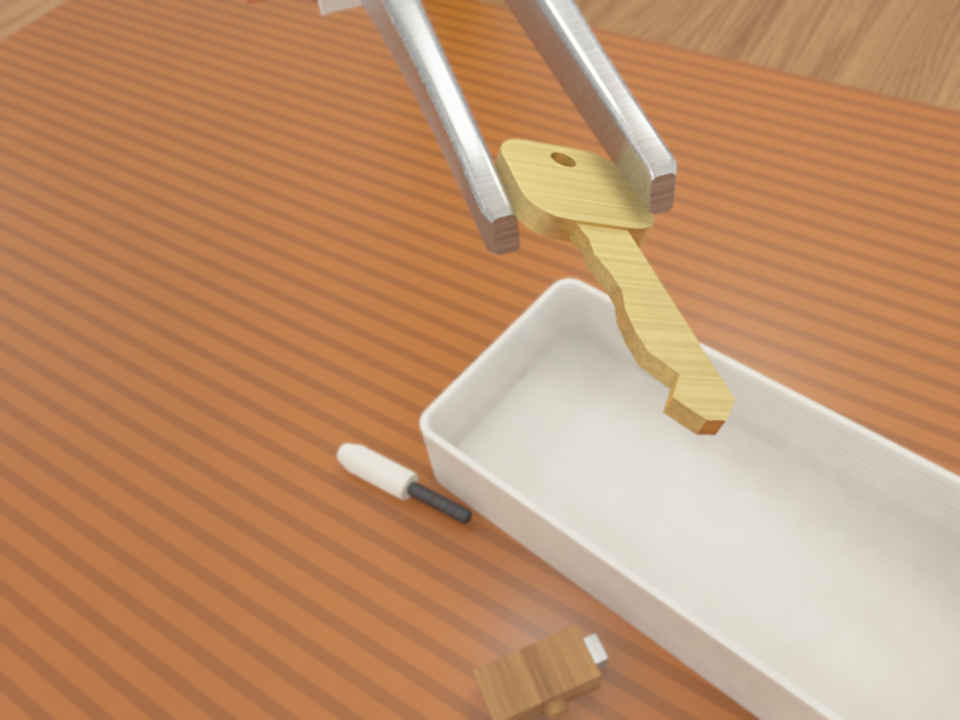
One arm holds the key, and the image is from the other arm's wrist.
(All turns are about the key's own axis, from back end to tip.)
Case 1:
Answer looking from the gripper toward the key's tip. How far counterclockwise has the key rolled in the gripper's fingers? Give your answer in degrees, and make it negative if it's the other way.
26
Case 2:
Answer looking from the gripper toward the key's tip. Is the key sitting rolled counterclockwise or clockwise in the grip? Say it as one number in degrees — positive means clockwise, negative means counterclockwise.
-26
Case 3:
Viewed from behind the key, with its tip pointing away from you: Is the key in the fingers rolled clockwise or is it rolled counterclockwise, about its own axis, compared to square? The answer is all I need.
Counterclockwise
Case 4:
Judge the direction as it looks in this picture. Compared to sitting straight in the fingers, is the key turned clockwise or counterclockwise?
Clockwise
